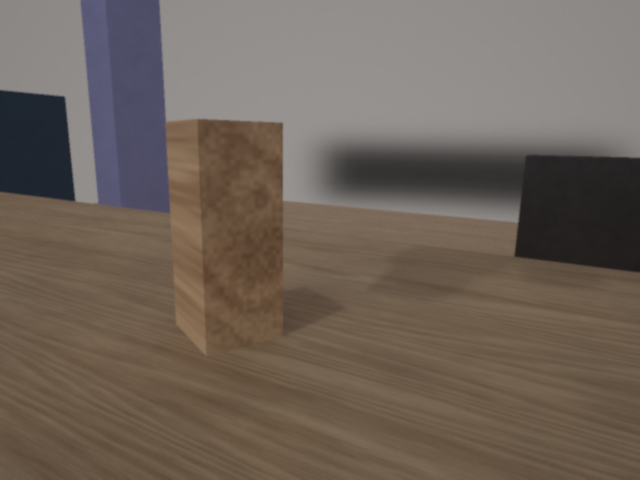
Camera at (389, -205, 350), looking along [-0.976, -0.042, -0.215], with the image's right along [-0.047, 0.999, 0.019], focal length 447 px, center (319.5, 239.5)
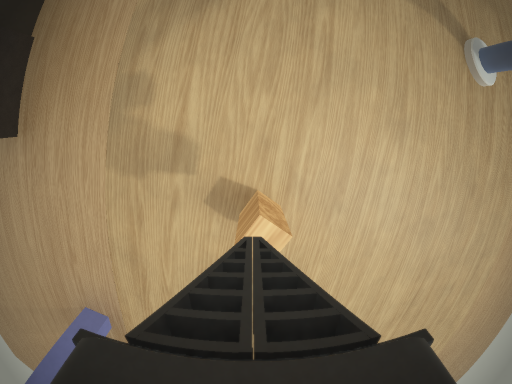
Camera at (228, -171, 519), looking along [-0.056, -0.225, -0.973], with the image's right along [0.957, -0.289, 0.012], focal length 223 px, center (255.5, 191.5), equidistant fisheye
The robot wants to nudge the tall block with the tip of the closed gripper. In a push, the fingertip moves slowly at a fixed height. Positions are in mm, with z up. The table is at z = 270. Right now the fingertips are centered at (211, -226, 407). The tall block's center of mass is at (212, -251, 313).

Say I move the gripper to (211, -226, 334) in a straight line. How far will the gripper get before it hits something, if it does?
About 52 mm
